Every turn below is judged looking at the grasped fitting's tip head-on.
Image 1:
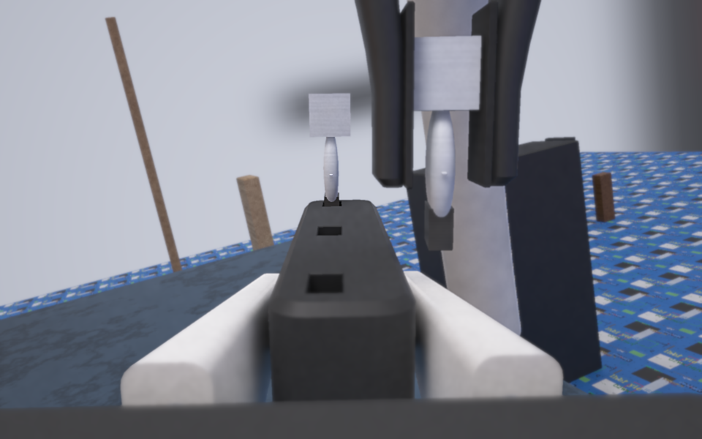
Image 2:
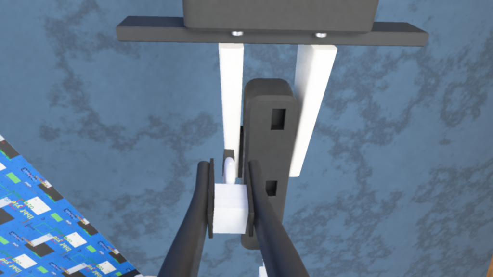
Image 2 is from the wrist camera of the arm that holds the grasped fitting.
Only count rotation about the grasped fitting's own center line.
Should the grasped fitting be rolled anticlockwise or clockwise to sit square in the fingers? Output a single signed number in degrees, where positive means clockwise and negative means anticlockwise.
5.1

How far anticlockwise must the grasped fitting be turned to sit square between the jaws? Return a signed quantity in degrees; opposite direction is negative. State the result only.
-5.1
